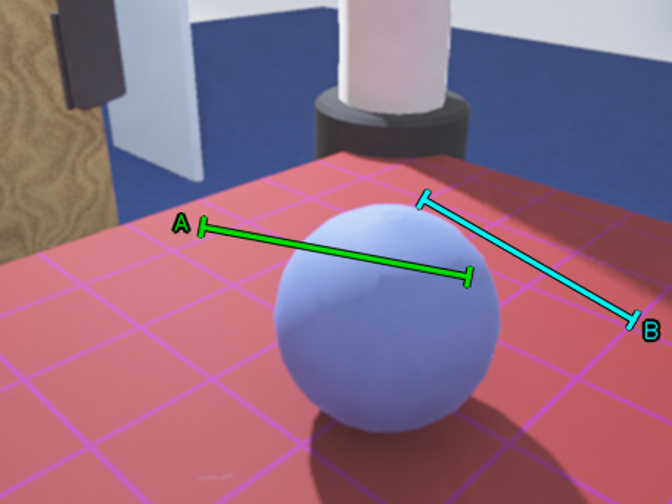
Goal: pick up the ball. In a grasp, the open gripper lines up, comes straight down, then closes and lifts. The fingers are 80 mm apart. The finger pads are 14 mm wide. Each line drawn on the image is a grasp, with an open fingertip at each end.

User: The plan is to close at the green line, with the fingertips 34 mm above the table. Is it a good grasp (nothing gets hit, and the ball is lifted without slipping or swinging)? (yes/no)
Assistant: no
